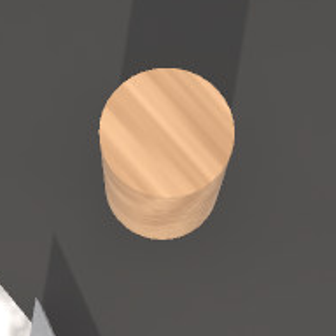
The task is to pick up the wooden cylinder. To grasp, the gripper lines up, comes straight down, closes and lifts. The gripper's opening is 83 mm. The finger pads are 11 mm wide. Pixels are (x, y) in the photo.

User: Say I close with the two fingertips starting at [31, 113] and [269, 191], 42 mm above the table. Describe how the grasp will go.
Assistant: It's held firmly, and lifts cleanly.
